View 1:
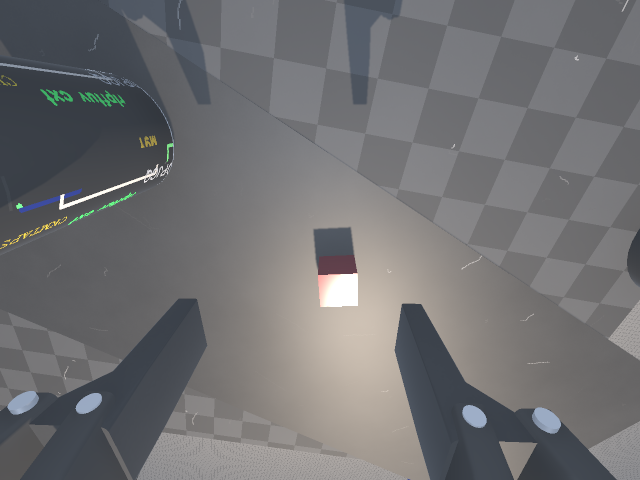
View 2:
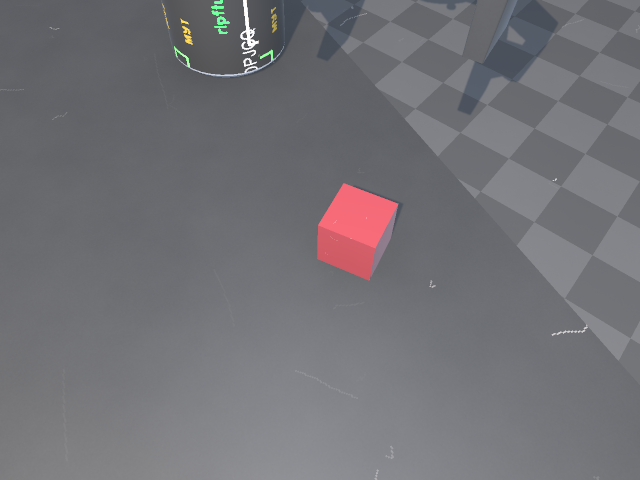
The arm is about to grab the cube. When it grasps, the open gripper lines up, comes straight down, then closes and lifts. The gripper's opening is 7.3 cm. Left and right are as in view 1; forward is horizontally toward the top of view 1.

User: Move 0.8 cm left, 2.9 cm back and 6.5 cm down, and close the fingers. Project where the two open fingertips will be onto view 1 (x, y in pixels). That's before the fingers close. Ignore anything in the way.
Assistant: [239, 287] and [356, 290]

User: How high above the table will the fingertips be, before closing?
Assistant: 2.9 cm

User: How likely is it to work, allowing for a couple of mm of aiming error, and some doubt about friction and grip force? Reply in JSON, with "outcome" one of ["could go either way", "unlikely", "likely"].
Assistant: {"outcome": "unlikely"}

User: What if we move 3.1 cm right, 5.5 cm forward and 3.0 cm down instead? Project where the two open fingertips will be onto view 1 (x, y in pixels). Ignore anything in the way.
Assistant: [288, 160] and [479, 162]

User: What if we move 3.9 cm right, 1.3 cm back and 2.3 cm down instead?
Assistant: [309, 313] and [468, 317]

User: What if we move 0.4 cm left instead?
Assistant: [190, 323] and [385, 328]

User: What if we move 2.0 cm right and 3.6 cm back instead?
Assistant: [262, 389] and [435, 395]

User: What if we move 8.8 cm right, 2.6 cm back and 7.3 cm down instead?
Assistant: [391, 280] and [507, 282]

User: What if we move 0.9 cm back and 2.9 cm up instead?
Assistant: [166, 417] and [416, 425]

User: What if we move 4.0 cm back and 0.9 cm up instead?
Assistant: [210, 415] and [391, 421]

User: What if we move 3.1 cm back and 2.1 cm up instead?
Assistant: [193, 432] and [400, 440]
